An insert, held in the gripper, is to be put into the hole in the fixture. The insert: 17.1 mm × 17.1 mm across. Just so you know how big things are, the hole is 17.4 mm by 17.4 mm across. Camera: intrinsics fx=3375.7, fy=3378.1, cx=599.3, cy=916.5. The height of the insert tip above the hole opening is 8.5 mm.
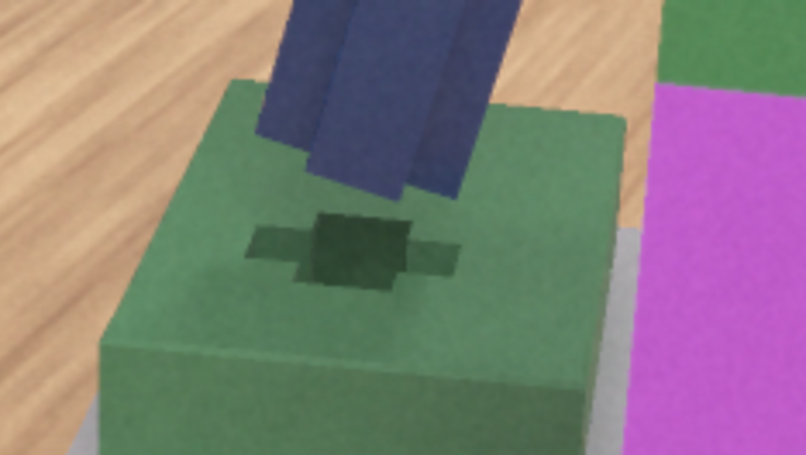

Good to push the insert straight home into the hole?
No. Swing the insert's rear end 14° to the left, pivoting on its tip. Turn it 3° clockwise, as seen from its rear end. Then slide it straight in.

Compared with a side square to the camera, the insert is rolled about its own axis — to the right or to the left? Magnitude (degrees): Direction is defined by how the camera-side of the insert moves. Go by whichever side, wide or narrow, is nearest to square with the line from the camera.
3° right
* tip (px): [358, 151]
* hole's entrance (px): [353, 250]
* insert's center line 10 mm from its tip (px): [394, 37]
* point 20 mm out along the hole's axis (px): [364, 12]
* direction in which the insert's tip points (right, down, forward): [-0.33, 0.80, 0.50]
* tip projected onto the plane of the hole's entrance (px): [353, 250]
